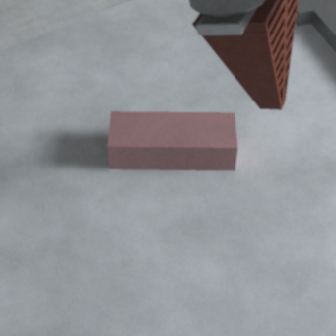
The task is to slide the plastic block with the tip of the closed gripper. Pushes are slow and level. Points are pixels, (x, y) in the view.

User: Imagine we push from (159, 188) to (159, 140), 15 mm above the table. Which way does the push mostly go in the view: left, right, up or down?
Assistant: up

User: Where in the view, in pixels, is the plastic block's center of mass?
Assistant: (172, 141)

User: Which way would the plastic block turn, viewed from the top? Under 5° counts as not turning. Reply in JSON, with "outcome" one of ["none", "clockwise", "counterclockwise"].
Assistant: {"outcome": "clockwise"}
